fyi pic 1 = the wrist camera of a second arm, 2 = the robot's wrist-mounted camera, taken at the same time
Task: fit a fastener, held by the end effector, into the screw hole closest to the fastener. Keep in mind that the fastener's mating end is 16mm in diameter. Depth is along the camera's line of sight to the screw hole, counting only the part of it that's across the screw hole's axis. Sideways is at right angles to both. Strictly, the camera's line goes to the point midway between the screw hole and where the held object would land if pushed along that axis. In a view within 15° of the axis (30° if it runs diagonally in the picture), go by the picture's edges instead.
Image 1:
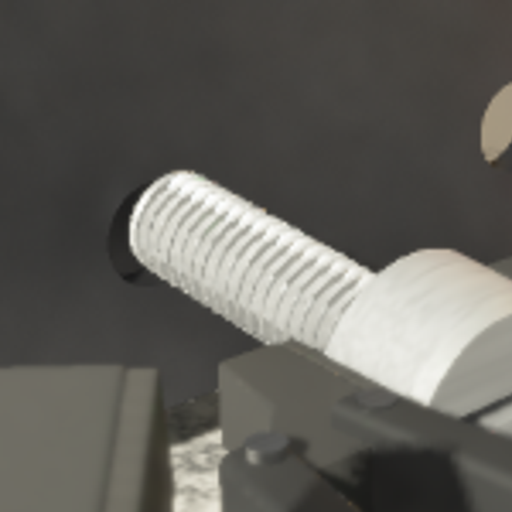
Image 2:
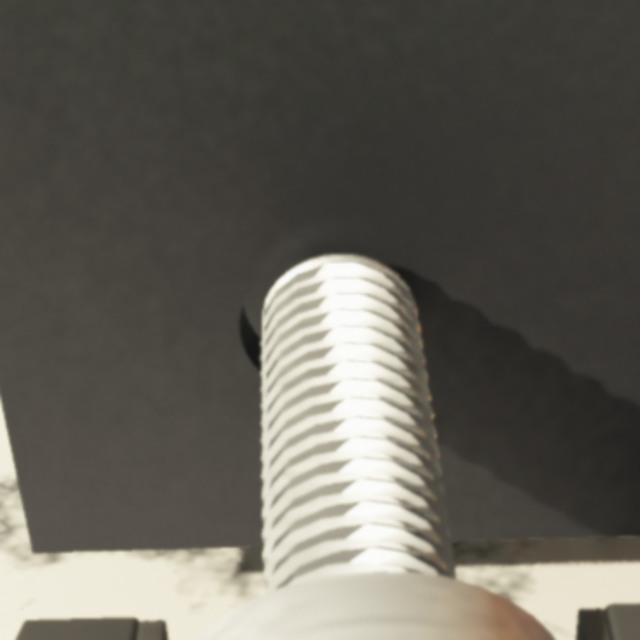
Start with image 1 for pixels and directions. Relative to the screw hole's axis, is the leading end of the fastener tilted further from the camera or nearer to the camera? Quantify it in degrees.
nearer, 6°

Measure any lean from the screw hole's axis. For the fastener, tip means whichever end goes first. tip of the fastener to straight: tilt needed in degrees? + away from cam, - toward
+6°

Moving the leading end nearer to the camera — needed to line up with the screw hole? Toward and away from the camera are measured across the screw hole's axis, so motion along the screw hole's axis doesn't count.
yes

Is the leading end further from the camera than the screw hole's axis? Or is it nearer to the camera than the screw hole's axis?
further

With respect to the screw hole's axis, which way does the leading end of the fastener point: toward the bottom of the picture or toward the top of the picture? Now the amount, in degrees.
up, 4°

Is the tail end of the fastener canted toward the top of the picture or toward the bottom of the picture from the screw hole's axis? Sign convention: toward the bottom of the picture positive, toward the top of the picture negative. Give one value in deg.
+4
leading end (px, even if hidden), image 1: [170, 219]
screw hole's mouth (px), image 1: [155, 233]
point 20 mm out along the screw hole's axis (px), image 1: [235, 272]
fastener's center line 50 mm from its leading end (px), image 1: [407, 361]
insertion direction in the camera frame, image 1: [-0.63, -0.24, 0.74]
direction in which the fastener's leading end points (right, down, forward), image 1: [-0.66, -0.34, 0.67]
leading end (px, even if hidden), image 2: [338, 315]
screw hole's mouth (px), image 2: [318, 328]
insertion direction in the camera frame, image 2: [0.02, -0.58, 0.82]
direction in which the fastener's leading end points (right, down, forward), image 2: [-0.03, -0.67, 0.74]
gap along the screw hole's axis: 1.1 mm
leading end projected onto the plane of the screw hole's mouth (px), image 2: [338, 310]
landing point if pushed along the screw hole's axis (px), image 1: [166, 217]

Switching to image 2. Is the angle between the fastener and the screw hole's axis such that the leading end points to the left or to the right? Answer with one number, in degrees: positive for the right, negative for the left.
-3

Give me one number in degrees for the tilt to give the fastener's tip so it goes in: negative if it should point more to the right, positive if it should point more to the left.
-3°
